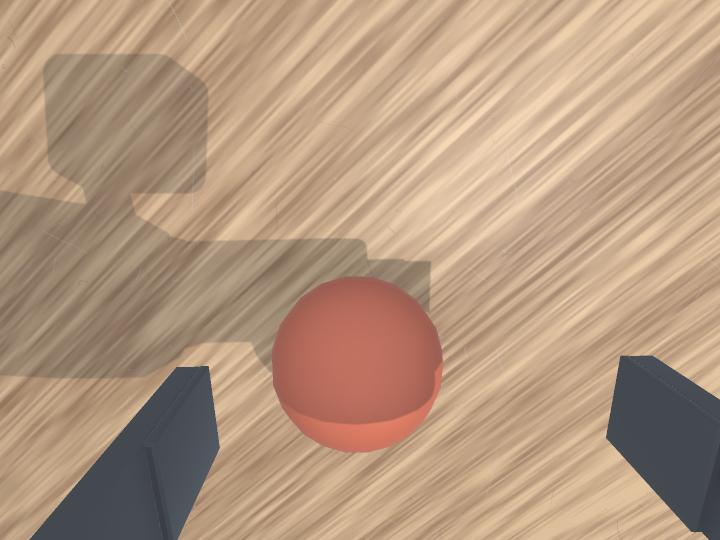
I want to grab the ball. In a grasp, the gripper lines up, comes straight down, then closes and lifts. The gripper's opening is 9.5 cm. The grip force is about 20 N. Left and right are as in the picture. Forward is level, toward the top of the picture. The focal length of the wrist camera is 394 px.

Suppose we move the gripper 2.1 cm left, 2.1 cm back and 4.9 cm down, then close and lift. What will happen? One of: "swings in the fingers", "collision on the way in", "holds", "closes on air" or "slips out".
holds

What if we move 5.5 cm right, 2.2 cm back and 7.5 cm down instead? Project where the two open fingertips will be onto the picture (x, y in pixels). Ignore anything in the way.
(404, 346) and (619, 341)

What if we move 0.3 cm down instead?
(219, 399) and (603, 389)
